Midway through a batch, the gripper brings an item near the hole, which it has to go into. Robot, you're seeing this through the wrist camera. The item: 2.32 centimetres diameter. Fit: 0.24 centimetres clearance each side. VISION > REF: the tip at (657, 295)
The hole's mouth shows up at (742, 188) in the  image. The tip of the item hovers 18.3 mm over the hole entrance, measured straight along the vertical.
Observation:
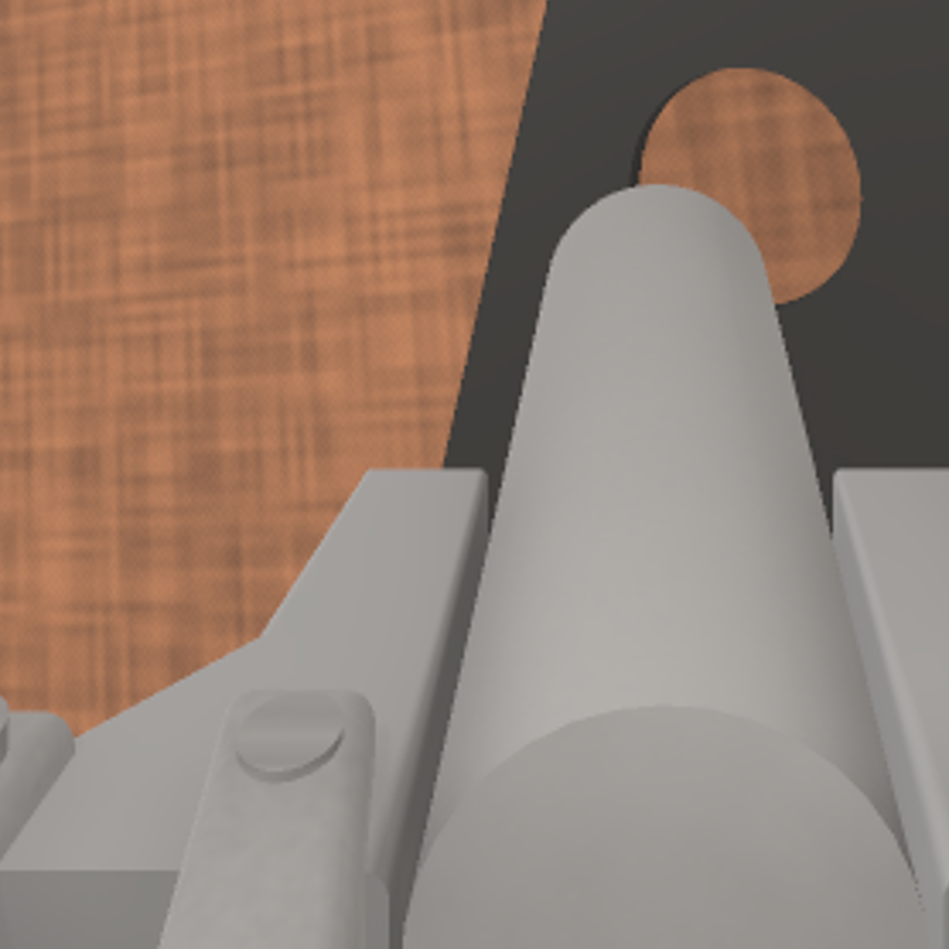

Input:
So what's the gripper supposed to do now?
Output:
Swing the item's tail end 16° to the left and 11° toward the top of the picture, pivoting on its tip. Move the item 5.1 mm to the right and 8.7 mm toward the top of the picture. Then guide it straight in.

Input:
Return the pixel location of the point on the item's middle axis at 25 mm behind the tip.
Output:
(659, 421)

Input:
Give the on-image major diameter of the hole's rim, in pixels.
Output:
248 px

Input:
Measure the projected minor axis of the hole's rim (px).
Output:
227 px

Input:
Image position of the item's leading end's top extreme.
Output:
(657, 184)

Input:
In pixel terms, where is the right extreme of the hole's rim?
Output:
(860, 192)

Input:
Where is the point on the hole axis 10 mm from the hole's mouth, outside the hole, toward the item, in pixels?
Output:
(722, 199)

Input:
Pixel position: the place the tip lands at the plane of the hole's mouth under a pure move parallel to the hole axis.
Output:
(701, 263)

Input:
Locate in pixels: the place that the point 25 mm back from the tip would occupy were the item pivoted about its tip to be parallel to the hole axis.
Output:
(572, 358)

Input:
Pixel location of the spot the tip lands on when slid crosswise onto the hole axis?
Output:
(704, 210)
